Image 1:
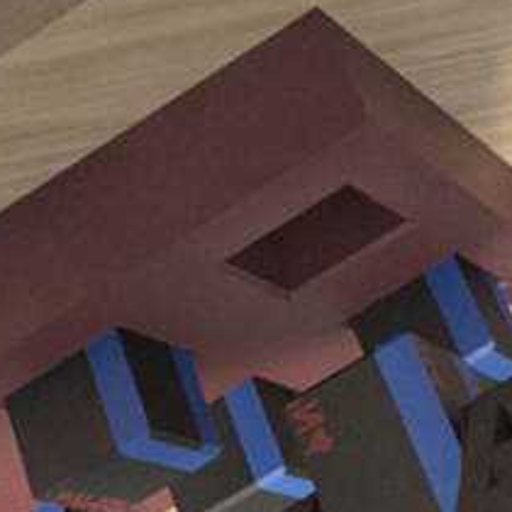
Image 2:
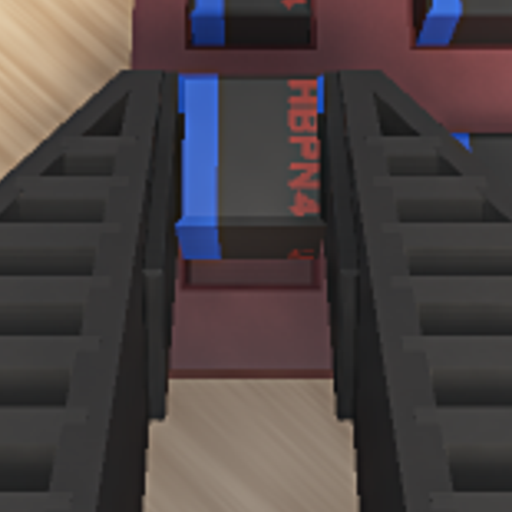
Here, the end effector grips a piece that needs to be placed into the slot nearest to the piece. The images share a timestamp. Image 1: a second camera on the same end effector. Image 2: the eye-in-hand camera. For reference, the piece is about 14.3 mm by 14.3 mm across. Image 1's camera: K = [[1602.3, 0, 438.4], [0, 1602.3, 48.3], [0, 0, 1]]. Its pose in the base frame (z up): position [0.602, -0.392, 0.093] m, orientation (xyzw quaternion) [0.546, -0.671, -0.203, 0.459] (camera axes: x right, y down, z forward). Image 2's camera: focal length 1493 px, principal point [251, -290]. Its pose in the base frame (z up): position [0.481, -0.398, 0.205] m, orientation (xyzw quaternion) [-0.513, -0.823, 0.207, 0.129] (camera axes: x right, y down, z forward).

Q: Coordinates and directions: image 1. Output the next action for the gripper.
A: It's lined up and straight, so slide it straight in.
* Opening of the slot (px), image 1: [318, 245]
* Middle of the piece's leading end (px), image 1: [375, 377]
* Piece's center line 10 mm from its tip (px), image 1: [414, 469]
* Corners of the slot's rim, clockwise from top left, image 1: [222, 265], [347, 187], [409, 226], [292, 298]
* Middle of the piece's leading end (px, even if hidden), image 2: [251, 190]
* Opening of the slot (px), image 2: [250, 215]
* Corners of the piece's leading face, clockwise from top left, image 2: [192, 129], [309, 129], [311, 252], [190, 252]
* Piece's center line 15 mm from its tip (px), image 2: [251, 160]
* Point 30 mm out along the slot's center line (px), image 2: [250, 162]
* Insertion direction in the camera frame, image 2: [0.00, 0.47, 0.88]
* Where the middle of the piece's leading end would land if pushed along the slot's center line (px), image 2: [251, 215]
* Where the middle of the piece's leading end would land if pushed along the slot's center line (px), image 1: [318, 245]
